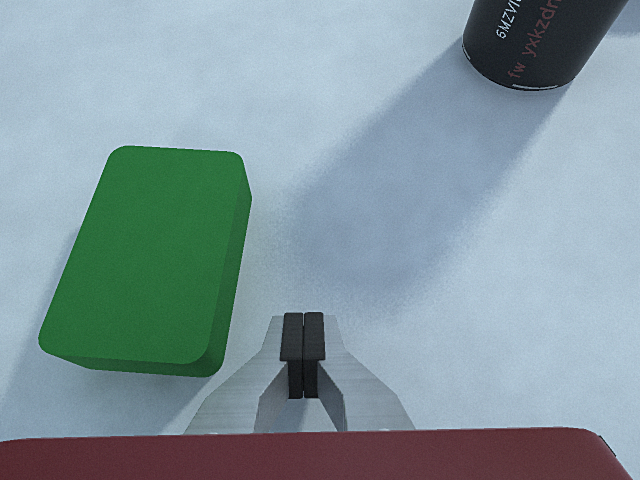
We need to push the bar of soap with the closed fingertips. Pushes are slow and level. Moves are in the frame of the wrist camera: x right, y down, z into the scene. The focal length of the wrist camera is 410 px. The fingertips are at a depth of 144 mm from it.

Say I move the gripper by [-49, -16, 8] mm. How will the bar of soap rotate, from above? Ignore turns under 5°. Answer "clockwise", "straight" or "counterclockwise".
clockwise

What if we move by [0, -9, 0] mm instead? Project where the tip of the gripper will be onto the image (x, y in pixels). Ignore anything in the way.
[304, 304]
